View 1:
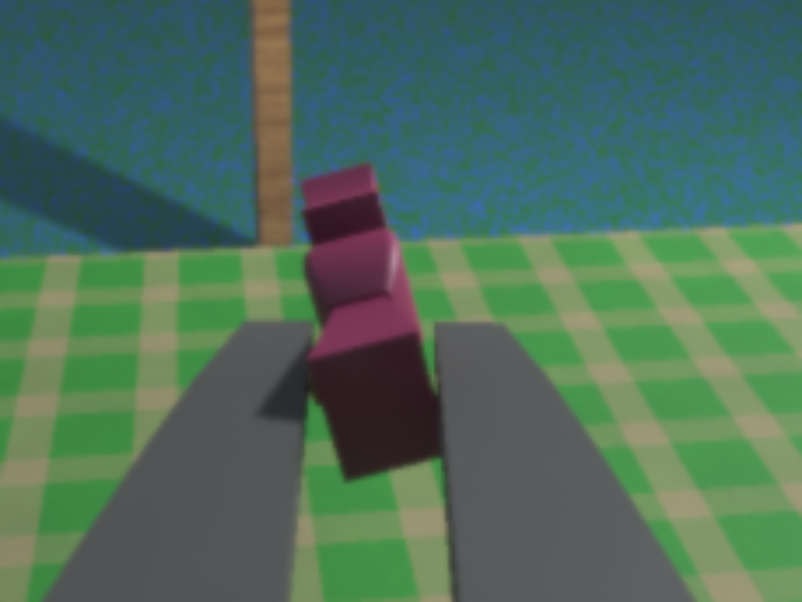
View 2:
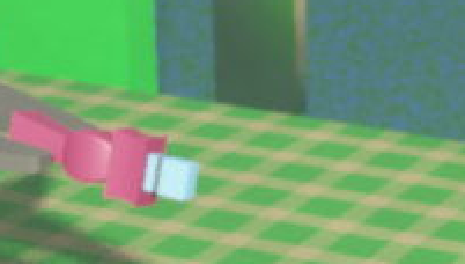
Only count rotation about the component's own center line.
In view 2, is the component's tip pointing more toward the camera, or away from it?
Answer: toward
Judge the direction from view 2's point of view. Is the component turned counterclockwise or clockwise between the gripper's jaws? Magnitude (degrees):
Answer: clockwise, 15°
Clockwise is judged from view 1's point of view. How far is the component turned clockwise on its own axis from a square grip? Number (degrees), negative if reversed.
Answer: -15
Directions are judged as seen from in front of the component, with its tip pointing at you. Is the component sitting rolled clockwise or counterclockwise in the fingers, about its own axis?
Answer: clockwise
